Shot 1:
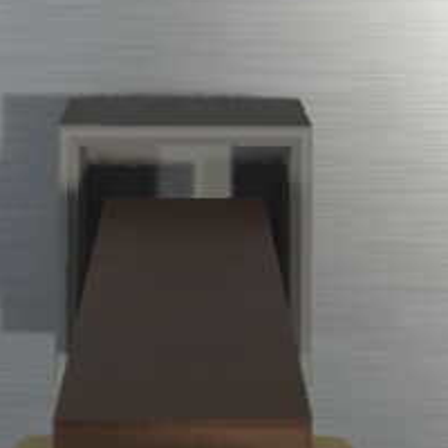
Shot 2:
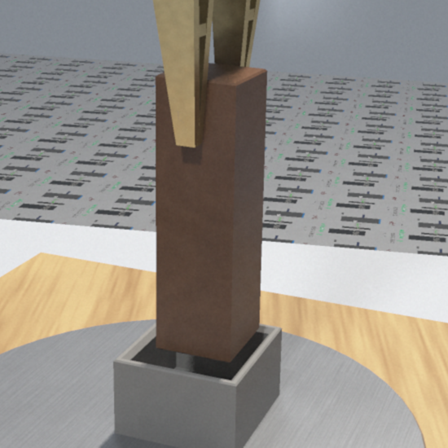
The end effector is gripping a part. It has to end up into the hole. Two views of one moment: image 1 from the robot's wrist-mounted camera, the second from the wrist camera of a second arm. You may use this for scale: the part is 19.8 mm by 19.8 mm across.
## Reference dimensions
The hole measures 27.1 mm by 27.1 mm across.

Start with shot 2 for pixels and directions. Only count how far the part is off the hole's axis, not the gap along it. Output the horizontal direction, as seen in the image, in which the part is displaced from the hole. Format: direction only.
right
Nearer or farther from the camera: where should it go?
farther
